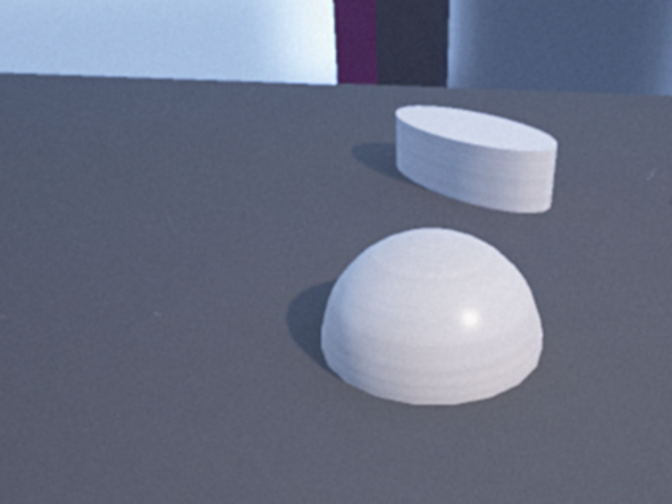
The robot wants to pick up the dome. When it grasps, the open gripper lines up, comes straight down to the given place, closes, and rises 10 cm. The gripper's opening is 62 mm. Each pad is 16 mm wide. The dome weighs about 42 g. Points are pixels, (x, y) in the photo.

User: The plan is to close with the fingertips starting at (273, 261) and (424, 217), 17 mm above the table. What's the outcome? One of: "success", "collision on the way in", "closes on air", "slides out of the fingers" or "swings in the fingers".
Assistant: closes on air
